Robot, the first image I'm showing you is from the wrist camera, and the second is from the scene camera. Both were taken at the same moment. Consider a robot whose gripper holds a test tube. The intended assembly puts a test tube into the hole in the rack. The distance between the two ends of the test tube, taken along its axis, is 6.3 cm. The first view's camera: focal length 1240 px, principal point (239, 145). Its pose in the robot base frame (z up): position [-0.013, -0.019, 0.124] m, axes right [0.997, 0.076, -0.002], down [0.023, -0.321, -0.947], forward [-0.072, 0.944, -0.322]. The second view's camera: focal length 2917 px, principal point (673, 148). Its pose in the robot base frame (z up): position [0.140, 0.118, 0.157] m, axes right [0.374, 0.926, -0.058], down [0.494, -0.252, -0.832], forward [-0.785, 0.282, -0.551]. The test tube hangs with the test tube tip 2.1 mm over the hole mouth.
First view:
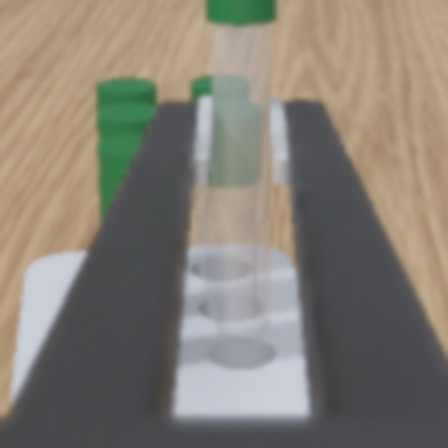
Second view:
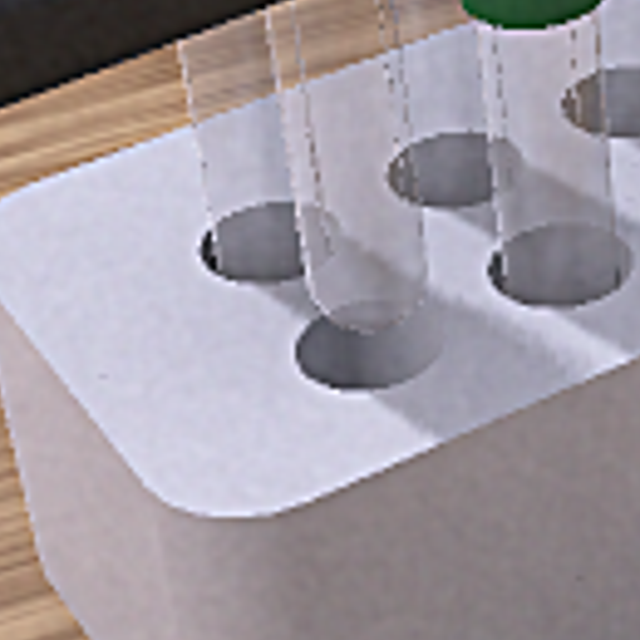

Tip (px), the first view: (241, 339)
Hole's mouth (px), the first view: (241, 353)
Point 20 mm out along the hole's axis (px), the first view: (241, 236)
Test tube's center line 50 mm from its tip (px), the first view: (241, 28)
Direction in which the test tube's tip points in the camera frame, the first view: [0.00, 0.95, 0.32]
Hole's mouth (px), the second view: (369, 344)
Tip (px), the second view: (374, 318)
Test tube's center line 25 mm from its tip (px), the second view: (331, 19)
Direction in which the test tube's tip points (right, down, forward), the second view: [0.06, 0.83, 0.55]
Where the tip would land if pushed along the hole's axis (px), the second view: (377, 342)
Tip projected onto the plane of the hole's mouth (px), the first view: (241, 351)
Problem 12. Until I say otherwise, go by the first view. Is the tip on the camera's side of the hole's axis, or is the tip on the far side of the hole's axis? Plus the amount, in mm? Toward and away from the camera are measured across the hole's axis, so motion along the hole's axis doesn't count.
Far side, 1 mm
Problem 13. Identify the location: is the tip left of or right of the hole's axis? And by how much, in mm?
0 mm
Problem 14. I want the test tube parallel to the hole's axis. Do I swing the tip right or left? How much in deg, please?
0 deg
